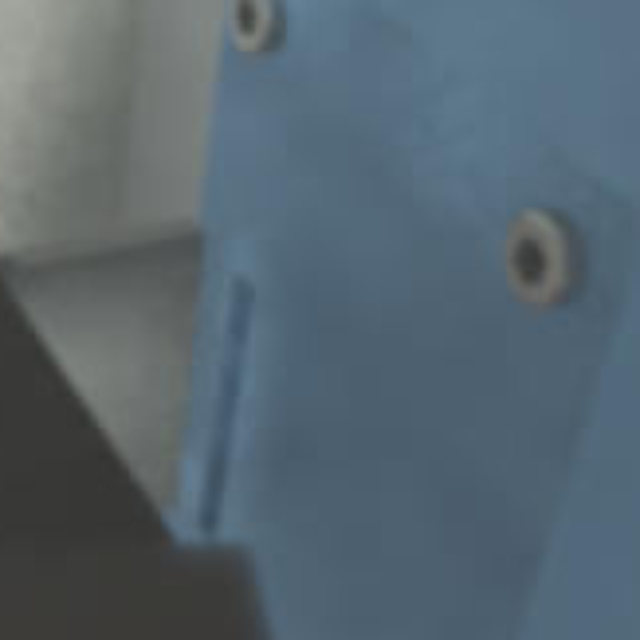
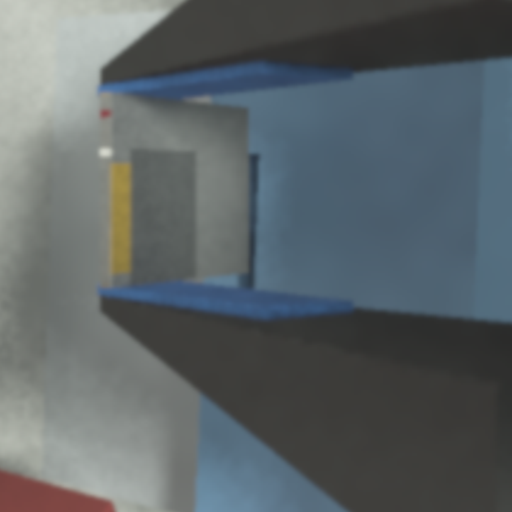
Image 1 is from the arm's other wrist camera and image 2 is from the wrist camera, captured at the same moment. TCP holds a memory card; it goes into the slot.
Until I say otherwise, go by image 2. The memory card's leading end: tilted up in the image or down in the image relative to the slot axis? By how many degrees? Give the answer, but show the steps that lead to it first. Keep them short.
Leading end at x=243, y=190
30 mm back along its center line: x=115, y=190
If it were straight, that would be at x=115, y=190
The difference has a component of 0.0 px up in the image
At about 8.04 px/mm, that's 0.0 / 8.04 = 0.0 mm
Its rear end leans asin(0.0 / 30) = 0° that way
Final answer: 0°

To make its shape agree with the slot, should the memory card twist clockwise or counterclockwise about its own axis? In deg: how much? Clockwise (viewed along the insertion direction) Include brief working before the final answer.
Across its leading end, its midline runs from x=243, y=107 to x=243, y=272
Matched to the slot, that would run from x=246, y=107 to x=239, y=272
So it's rolled about 3° counterclockwise
Final answer: 3° clockwise

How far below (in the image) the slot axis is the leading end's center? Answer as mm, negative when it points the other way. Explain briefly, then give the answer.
Leading end at x=243, y=190, slot at x=247, y=235
Gap along the axis ≈ 5.1 mm
Pushed straight in, it lands at x=261, y=190
Its miss has a component of 45.3 px up in the image
Scale that way ≈ 6.66 px/mm
Offset = 45.3 / 6.66 = 6.8 mm
Final answer: -6.8

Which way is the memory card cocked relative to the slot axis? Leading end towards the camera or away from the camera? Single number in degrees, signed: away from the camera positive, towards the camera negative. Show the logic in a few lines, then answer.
If it were straight, the memory card would be seen about 32° from end-on
It's seen about 32° from end-on
Its rear end leans 32 - 32 = 0°
Final answer: 0

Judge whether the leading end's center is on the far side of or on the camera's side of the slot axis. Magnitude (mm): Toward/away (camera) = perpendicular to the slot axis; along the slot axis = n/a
2.6 mm to the camera's side

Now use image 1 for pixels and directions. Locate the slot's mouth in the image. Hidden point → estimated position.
x=224, y=416

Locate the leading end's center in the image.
x=186, y=370

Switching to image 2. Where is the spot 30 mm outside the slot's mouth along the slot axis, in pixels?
x=125, y=243

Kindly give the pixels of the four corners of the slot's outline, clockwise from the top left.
x=242, y=153, x=259, y=153, x=252, y=319, x=236, y=316

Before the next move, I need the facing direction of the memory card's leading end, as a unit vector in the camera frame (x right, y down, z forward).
[0.61, 0.00, 0.79]

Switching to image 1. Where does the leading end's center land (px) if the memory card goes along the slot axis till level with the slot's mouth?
x=248, y=356

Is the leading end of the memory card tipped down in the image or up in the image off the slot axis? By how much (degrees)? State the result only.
0°
